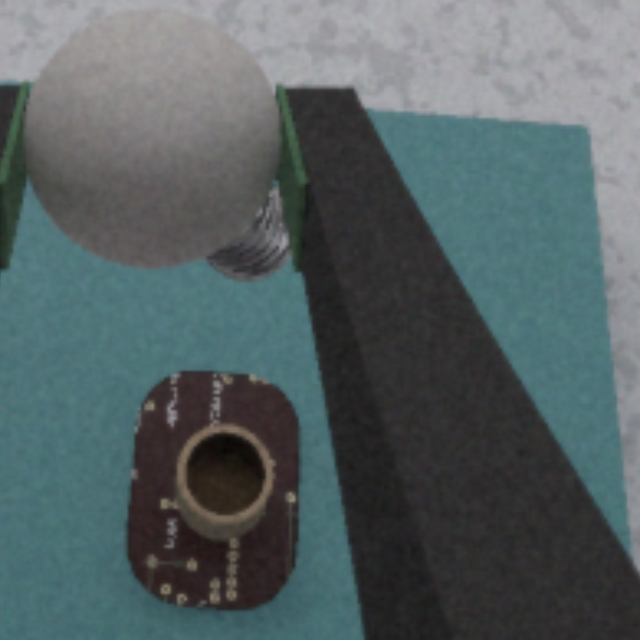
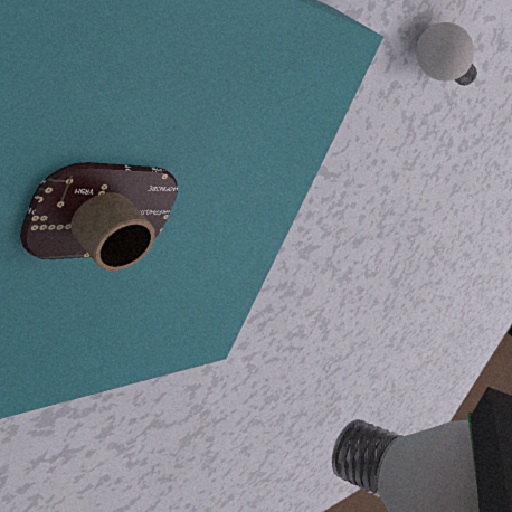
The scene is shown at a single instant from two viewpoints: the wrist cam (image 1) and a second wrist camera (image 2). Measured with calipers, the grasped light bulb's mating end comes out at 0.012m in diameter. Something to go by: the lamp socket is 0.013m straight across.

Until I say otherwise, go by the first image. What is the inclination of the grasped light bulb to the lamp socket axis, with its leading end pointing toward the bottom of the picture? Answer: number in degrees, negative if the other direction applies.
+1
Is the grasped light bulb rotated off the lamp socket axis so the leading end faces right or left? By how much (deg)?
right, 26 degrees
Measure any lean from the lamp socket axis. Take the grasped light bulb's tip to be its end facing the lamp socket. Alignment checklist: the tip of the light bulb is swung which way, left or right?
right
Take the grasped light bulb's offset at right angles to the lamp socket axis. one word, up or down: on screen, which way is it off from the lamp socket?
up
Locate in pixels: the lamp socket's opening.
(225, 473)
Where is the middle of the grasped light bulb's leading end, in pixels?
(253, 235)
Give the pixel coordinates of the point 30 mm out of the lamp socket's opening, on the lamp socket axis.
(235, 423)
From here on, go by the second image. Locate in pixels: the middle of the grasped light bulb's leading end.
(349, 447)
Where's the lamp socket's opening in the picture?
(126, 245)
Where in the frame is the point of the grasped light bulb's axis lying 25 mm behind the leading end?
(454, 493)
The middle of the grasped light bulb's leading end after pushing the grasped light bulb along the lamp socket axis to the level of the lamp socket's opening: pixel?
(160, 240)
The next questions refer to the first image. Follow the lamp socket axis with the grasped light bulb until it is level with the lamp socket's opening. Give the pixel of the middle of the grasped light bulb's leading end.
(221, 414)
